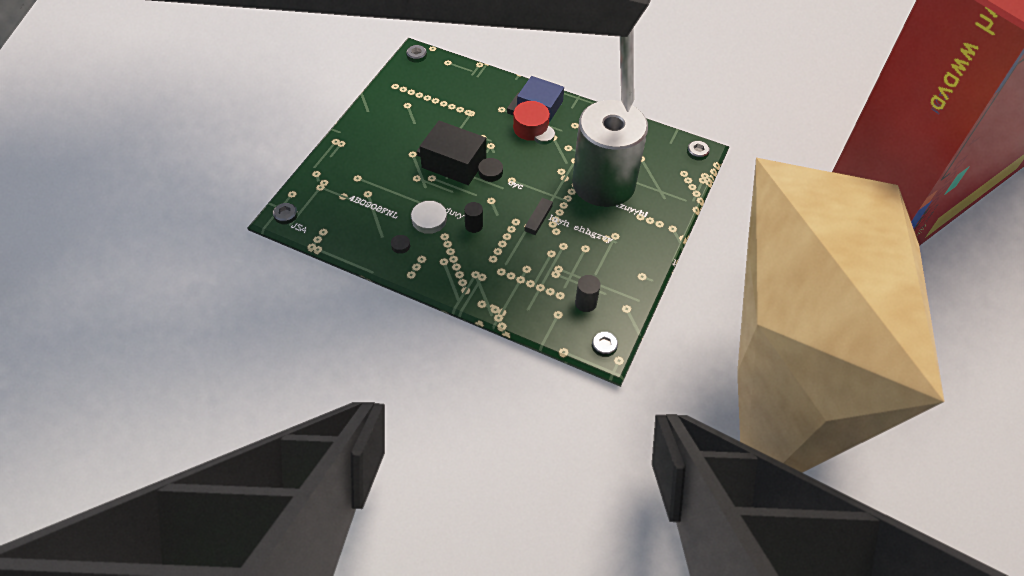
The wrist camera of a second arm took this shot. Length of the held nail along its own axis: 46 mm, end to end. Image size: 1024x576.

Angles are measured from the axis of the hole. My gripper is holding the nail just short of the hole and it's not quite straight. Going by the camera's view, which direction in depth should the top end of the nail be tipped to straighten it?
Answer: Away from the camera
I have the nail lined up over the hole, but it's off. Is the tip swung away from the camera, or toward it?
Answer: Away from the camera.
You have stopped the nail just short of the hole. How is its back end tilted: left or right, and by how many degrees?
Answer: Left, 7°
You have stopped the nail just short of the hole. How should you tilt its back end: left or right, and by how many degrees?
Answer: Right, 7°
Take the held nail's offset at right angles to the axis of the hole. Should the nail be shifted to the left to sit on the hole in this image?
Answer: Yes
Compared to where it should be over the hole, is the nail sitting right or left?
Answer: right
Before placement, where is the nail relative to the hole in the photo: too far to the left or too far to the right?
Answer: It's too far to the right.
